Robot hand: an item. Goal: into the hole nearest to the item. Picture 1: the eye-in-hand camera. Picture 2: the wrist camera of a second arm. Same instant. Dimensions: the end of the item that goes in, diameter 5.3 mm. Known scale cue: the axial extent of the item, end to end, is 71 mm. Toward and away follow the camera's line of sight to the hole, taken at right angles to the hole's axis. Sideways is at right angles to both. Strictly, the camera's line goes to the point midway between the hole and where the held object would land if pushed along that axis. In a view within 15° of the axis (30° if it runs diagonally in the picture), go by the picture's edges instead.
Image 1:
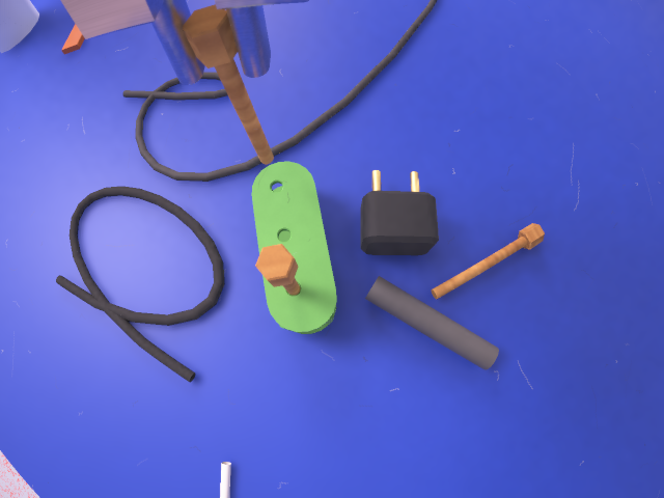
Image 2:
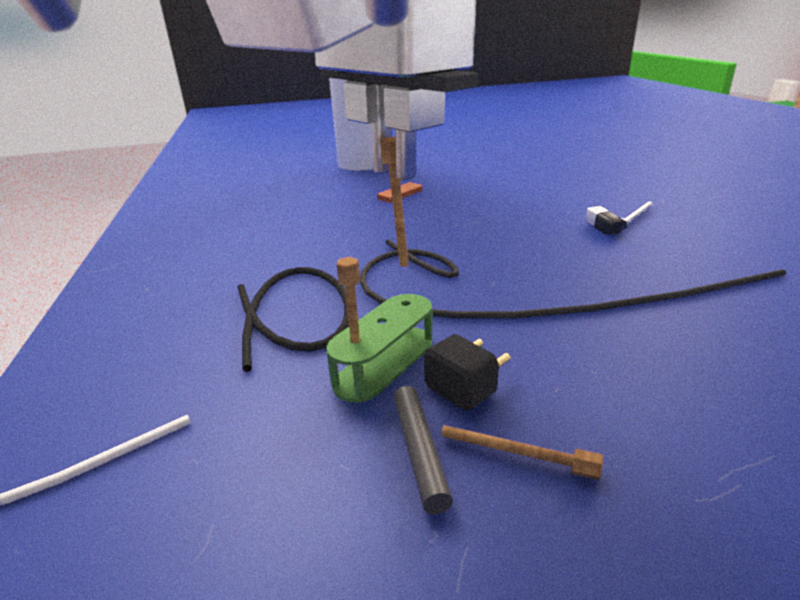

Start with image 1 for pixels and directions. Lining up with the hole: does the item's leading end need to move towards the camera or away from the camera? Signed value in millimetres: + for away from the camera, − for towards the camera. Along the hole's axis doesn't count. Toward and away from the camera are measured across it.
0.0
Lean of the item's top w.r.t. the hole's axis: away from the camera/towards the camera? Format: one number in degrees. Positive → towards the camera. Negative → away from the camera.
+2.3
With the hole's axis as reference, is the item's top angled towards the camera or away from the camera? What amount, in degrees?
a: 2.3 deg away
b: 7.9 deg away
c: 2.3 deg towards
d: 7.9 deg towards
c
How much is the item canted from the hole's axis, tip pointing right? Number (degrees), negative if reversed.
+2.7
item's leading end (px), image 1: (266, 158)
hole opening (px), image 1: (276, 186)
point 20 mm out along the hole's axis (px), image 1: (269, 164)
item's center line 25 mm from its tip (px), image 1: (251, 123)
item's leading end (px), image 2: (404, 264)
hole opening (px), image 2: (405, 303)
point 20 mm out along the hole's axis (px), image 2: (404, 273)
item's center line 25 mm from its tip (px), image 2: (399, 224)
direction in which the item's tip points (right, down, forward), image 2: [0.10, 0.85, 0.51]
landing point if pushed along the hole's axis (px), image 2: (405, 303)
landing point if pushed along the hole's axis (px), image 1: (276, 186)
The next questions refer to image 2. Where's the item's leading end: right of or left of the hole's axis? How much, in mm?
0.0 mm
